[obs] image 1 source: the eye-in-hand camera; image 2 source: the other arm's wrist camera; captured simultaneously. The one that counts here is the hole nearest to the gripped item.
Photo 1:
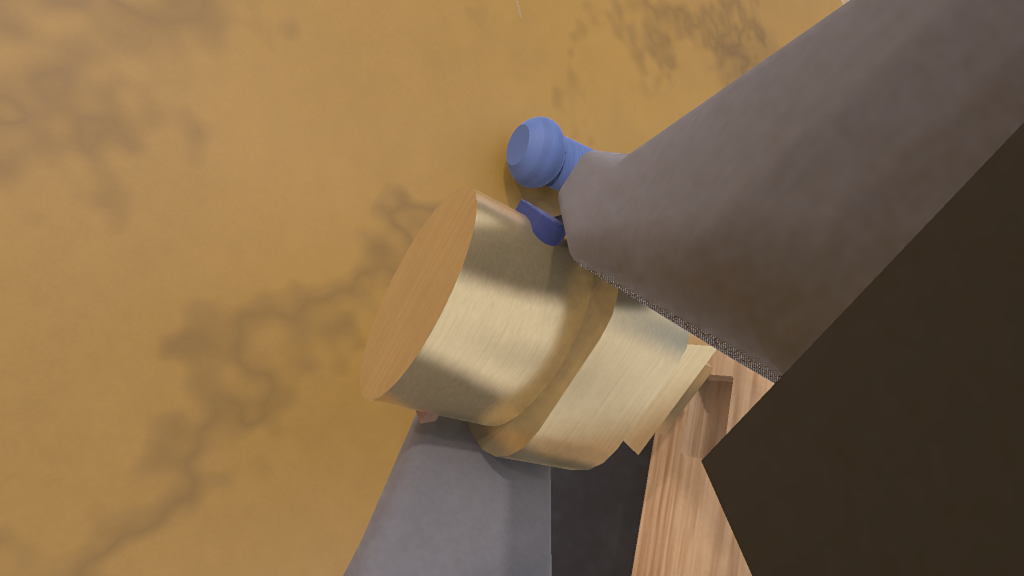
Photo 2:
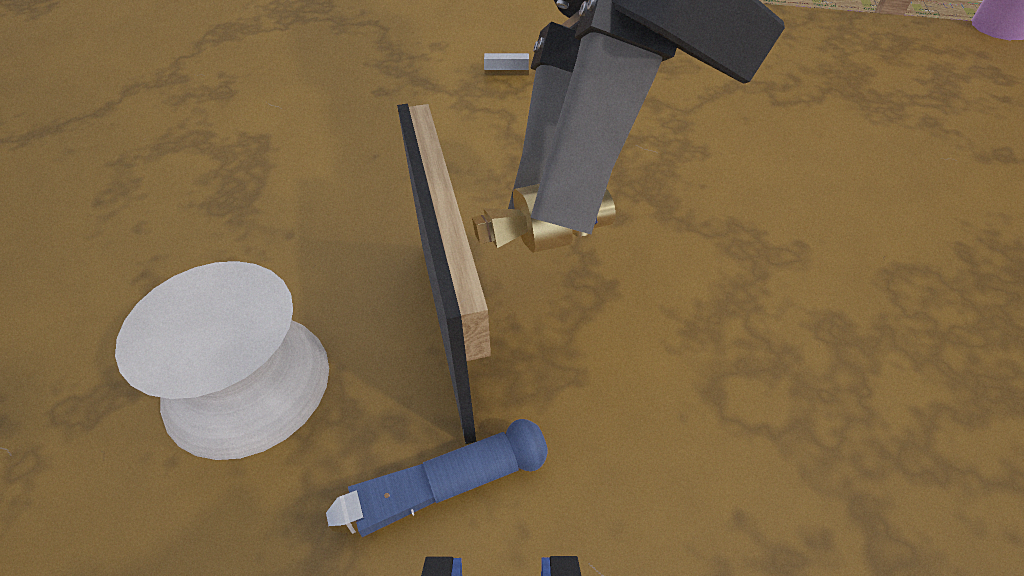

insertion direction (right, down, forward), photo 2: [-0.97, 0.19, -0.15]
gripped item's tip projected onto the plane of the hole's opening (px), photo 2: (459, 233)
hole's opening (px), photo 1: (706, 415)
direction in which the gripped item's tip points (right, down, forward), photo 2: [-0.97, 0.22, -0.13]
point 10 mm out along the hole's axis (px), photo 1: (670, 404)
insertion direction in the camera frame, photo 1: [0.80, 0.31, 0.52]
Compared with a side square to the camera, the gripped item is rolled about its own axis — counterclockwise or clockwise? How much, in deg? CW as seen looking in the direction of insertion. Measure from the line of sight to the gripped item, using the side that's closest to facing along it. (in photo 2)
counterclockwise, 13.8 degrees
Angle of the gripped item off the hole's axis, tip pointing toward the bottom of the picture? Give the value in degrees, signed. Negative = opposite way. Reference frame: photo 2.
1.6
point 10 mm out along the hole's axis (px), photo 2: (482, 219)
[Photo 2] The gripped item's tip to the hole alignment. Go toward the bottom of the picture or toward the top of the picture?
up
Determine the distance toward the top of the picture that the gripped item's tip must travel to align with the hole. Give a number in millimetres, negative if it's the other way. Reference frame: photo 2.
3.9
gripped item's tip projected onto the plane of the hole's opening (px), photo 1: (697, 396)
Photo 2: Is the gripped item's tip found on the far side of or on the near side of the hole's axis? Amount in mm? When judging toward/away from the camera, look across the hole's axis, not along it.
near side, 0.6 mm
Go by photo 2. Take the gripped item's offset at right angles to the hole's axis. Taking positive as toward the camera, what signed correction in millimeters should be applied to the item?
-0.6 mm
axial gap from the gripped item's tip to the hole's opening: 6.6 mm
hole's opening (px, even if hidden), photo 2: (457, 223)
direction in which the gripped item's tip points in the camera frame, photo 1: [0.78, 0.31, 0.55]
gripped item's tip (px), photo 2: (475, 230)
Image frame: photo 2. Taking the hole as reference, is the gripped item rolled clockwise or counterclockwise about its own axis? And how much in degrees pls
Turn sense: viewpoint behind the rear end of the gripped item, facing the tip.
clockwise, 31.5 degrees
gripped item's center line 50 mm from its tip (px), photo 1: (429, 300)
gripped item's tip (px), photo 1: (675, 388)
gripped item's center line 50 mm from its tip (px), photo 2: (597, 204)
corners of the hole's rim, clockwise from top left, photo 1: (692, 373), (733, 376), (722, 463), (680, 453)
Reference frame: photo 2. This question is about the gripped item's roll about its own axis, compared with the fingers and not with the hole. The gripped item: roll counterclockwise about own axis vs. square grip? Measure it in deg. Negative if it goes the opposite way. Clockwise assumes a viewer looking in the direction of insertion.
6.2
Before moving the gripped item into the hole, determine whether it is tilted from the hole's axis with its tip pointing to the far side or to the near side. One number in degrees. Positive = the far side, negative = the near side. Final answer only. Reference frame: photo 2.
1.4
